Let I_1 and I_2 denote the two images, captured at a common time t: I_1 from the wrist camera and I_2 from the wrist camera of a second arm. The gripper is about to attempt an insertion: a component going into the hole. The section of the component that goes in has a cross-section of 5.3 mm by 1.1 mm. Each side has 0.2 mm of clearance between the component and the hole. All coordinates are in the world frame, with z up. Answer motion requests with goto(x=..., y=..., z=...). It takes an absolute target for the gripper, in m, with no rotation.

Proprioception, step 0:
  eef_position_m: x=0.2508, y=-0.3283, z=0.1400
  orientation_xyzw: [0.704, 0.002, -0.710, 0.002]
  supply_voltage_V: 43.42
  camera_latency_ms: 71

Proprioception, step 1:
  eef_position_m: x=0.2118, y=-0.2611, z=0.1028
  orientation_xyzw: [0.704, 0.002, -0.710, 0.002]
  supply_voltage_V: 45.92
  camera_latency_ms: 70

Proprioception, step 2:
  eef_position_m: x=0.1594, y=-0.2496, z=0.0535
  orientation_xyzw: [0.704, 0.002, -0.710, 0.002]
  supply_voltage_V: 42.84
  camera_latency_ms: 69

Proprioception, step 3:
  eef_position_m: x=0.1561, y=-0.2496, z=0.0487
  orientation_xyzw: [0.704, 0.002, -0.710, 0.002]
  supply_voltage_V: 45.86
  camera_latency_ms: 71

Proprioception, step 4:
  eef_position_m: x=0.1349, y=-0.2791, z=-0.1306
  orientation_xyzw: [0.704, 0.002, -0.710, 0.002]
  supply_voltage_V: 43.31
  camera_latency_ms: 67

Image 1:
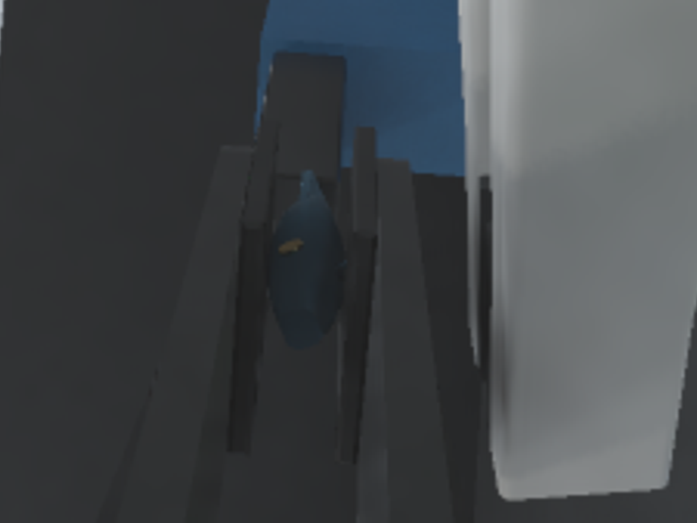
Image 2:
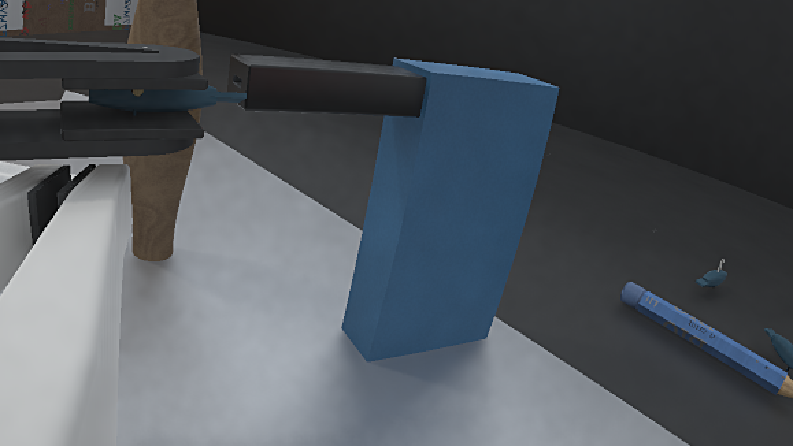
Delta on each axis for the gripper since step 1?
x=-0.0769, y=-0.0180, z=-0.2334
